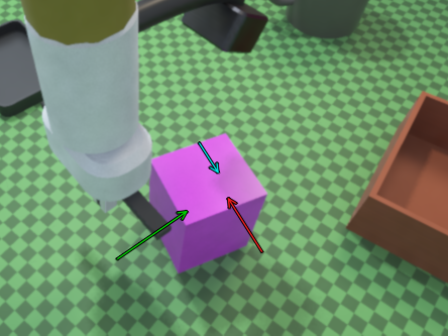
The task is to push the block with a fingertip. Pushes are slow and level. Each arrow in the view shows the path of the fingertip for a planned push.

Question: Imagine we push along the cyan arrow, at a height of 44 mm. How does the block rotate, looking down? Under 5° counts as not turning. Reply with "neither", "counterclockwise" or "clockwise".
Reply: clockwise
